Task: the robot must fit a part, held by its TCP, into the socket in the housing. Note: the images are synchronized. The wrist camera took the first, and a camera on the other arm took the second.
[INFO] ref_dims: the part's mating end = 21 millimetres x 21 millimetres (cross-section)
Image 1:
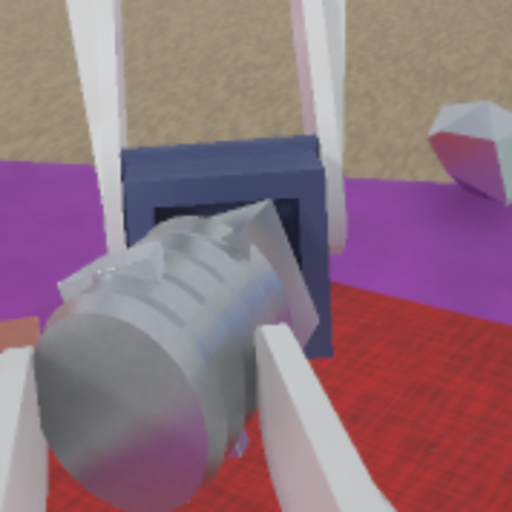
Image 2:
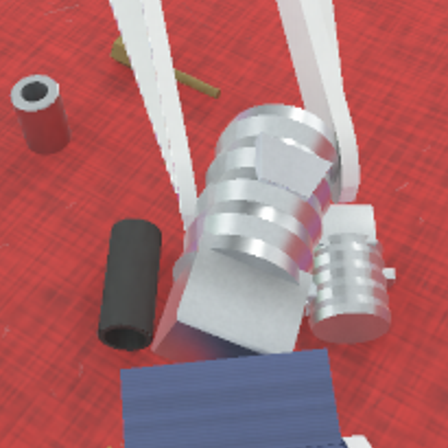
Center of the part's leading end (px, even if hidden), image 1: (238,273)
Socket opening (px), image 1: (229,271)
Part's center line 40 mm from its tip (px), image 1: (139,388)
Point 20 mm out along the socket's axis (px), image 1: (236,314)
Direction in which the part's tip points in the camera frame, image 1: [0.41, -0.28, 0.87]
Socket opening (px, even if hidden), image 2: (225,387)
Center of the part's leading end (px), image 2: (215,357)
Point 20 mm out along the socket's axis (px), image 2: (214,285)
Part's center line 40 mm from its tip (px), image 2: (271,176)
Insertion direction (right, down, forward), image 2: [0.09, 0.93, -0.35]
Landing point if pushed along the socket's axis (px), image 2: (218,386)
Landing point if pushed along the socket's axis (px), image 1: (236,263)
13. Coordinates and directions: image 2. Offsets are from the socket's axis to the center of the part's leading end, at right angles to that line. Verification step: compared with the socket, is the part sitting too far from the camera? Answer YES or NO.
NO
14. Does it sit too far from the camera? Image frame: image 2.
No.
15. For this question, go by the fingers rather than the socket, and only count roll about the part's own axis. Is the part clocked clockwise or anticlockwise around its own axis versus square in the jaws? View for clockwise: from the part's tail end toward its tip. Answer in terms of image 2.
Anticlockwise
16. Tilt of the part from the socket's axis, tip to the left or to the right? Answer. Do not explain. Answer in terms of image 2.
Left
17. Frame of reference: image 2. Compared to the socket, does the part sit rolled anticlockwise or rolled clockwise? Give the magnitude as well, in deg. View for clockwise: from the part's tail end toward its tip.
Anticlockwise, 18.6 degrees
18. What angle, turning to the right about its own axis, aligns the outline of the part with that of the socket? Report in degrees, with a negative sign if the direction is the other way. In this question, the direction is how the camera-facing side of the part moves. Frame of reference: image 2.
-18.6
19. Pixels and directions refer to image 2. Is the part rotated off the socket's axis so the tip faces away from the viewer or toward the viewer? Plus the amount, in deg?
Toward, 3.1 degrees
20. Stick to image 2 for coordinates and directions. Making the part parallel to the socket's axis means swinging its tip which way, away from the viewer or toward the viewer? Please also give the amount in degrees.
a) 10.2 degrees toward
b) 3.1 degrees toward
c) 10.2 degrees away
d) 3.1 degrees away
d
